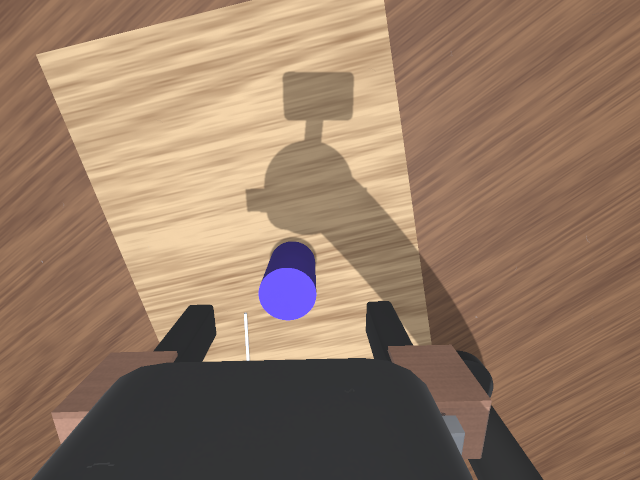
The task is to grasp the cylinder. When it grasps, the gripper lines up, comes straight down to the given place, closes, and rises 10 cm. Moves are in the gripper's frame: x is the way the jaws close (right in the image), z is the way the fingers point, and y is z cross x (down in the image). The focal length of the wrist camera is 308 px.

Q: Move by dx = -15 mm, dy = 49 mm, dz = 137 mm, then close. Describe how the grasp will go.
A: It's held firmly, and lifts cleanly.
